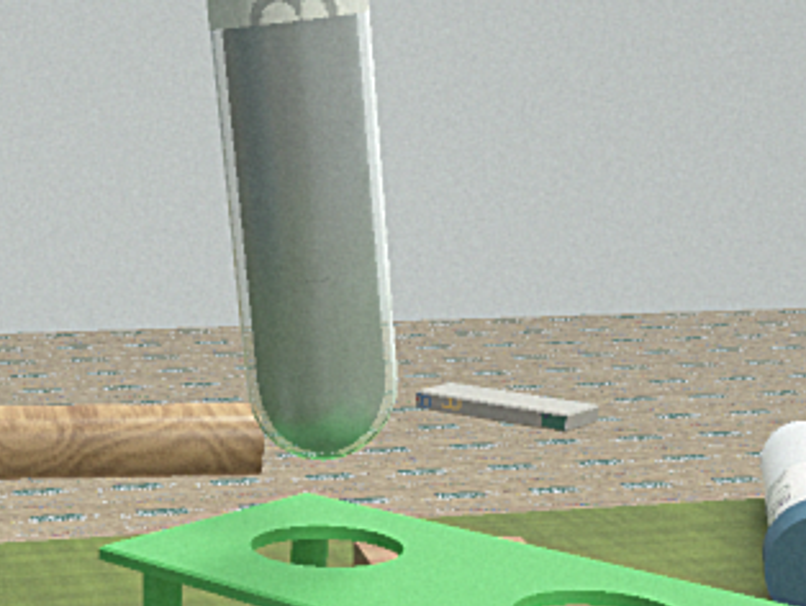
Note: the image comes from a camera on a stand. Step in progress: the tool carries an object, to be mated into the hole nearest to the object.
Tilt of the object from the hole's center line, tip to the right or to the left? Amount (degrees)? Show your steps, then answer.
Tip at (328, 456)
50 mm back along its center line: (289, 28)
If it were straight, that would be at (344, 25)
The difference has a component of 54.6 px to the left
At about 8.83 px/mm, that's 54.6 / 8.83 = 6.2 mm
Its top leans asin(6.2 / 50) = 7° that way, so its tip points to the right
So: 7° right

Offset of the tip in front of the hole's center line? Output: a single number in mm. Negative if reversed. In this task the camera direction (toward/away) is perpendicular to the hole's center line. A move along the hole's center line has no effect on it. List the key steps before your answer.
Tip at (328, 456), hole at (326, 545)
Gap along the axis ≈ 10.7 mm
Pushed straight in, it lands at (325, 541)
Its miss has a component of 4.5 px away from the viewer
Scale that way ≈ 2.2 px/mm
Offset = 4.5 / 2.2 = 2.0 mm
So: -2.0
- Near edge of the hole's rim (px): (325, 567)
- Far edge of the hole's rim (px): (327, 525)
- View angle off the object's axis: 77°
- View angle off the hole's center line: 74°
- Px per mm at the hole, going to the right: 8.2
